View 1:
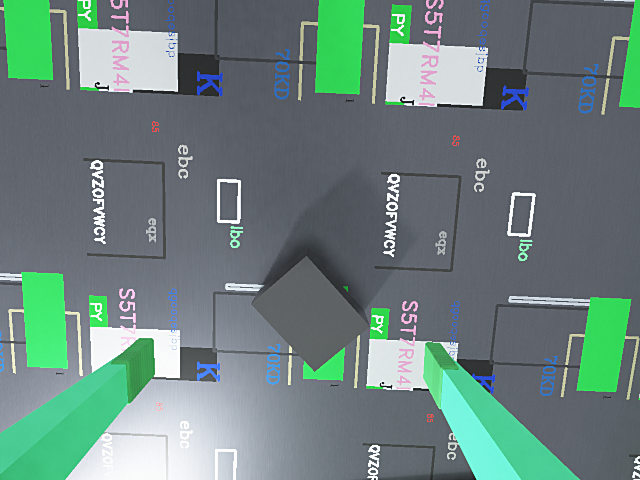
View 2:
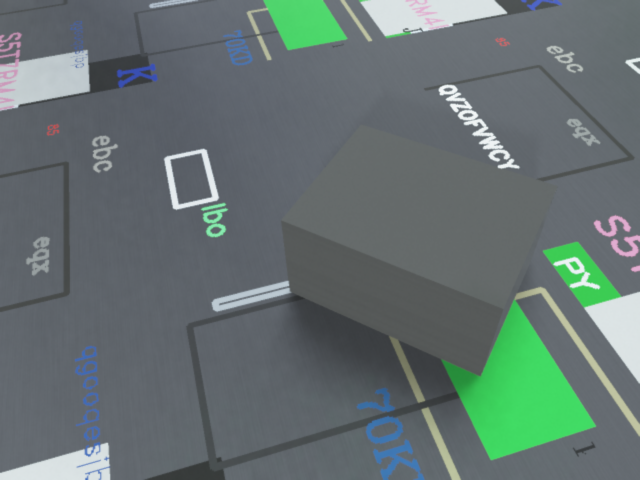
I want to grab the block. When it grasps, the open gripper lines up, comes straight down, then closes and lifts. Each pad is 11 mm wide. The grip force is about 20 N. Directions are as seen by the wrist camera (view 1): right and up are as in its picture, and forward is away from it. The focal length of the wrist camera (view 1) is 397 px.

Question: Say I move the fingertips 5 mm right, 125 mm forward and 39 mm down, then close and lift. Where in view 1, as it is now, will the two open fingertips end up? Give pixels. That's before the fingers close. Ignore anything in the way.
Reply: [240, 360] and [382, 362]

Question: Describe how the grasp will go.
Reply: It slips out as the fingers close.

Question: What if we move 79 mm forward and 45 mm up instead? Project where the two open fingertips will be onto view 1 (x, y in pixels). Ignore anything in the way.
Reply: [214, 233] and [386, 235]

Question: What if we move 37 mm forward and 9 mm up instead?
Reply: [189, 313] and [402, 316]

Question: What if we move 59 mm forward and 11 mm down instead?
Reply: [204, 344] and [392, 347]

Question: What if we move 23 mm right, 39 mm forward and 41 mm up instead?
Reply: [241, 240] and [452, 244]

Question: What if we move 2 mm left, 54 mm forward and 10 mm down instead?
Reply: [195, 344] and [390, 347]

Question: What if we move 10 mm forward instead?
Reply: [167, 348] and [417, 352]

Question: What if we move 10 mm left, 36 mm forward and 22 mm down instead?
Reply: [165, 381] and [379, 384]

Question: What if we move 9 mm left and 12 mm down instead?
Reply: [129, 389] and [398, 393]
